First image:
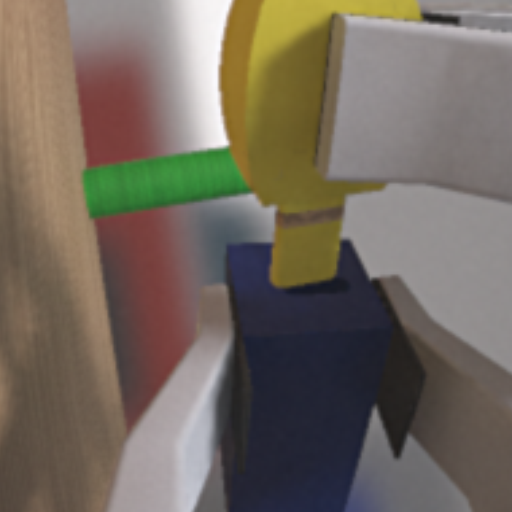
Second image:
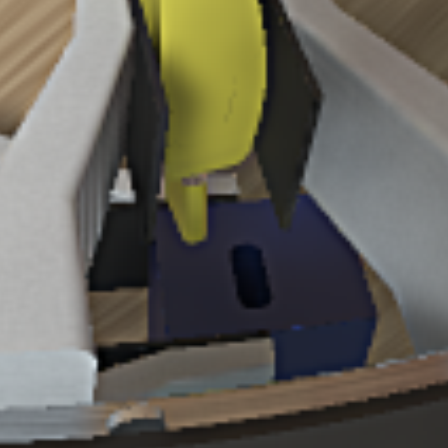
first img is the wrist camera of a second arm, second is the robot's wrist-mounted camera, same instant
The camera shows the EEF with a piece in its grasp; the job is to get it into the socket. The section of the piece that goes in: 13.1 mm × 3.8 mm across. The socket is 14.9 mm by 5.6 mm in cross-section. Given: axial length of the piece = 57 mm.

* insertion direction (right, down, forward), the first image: [0.03, 0.91, 0.40]
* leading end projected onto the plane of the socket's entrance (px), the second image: (183, 255)
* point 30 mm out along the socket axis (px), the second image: (265, 145)
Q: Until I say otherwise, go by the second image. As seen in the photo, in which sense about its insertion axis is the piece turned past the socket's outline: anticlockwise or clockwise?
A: anticlockwise
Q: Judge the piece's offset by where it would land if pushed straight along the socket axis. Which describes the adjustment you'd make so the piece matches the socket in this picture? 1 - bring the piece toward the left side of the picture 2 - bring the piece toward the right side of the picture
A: 2
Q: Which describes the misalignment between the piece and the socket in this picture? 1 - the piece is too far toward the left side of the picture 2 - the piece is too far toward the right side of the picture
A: 1
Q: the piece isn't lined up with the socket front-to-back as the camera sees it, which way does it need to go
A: forward, toward the camera
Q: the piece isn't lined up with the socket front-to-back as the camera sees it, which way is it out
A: back, away from the camera
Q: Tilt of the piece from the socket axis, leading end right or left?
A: right
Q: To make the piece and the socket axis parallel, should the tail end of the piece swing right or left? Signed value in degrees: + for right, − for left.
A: 3
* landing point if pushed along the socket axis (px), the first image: (298, 318)
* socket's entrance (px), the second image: (250, 275)
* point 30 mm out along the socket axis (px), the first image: (331, 157)
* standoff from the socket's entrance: 10 mm
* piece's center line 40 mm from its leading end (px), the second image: (178, 20)
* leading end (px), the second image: (185, 216)
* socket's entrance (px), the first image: (317, 286)
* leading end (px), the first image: (303, 277)
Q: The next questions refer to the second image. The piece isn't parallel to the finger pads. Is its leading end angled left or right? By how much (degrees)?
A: right, 6 degrees
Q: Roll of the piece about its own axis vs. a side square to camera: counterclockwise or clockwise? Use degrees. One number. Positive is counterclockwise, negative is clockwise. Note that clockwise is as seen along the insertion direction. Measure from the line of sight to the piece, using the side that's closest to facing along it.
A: 16
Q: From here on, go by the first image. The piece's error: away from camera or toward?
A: Toward the camera.
